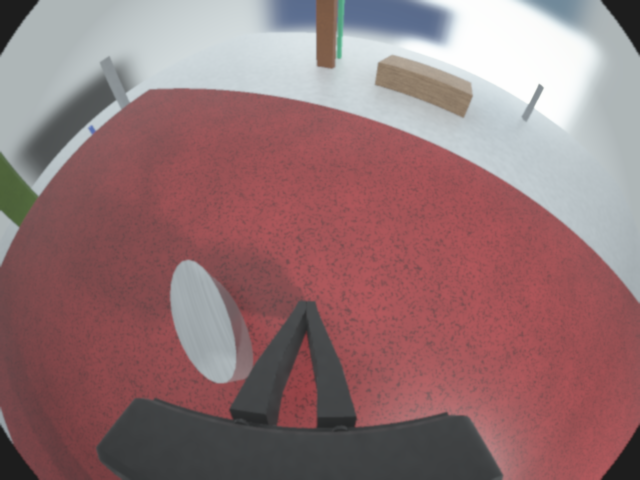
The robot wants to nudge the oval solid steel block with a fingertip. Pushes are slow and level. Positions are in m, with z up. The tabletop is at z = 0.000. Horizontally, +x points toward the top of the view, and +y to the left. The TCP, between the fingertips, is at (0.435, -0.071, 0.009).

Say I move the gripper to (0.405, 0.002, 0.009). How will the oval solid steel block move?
It slides, and turns clockwise by about 50° (seen from above).

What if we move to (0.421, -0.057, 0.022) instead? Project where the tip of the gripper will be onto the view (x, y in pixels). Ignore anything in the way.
(286, 327)

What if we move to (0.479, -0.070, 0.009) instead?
(306, 259)

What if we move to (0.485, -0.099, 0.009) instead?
(340, 254)
